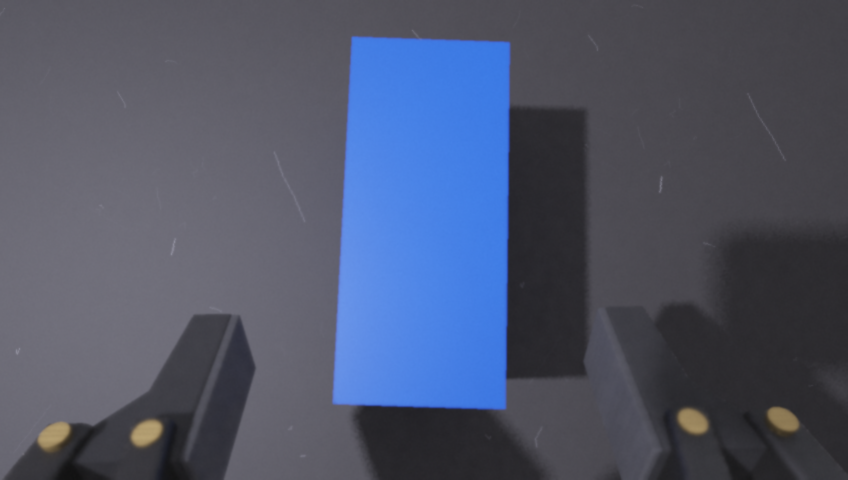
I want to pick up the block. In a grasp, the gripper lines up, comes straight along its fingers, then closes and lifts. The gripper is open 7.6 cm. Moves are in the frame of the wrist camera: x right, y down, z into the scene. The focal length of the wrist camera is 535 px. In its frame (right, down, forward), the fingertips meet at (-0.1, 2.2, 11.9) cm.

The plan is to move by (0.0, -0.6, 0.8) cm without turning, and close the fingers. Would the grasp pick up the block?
Yes

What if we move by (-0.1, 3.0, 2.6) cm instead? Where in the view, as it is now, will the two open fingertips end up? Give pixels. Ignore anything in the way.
(276, 434) and (556, 428)

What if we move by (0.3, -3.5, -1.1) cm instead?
(246, 178) and (623, 172)

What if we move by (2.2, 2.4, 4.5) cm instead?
(367, 391) and (614, 386)

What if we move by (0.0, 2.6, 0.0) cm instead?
(248, 459) and (589, 451)
